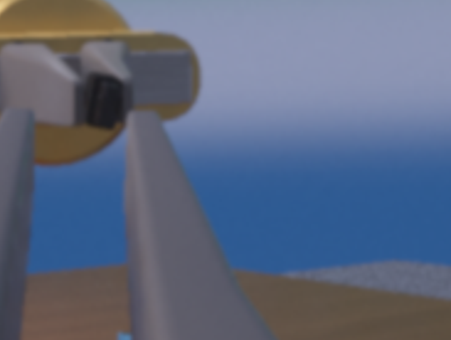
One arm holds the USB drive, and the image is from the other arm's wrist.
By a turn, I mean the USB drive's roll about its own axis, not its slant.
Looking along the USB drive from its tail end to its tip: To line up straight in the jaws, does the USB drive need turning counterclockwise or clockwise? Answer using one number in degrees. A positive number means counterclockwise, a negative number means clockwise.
-12
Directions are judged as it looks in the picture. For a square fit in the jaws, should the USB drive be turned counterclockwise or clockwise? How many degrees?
12° counterclockwise
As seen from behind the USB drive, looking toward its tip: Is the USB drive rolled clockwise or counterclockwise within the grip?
counterclockwise
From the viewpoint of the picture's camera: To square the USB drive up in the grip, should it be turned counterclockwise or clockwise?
counterclockwise
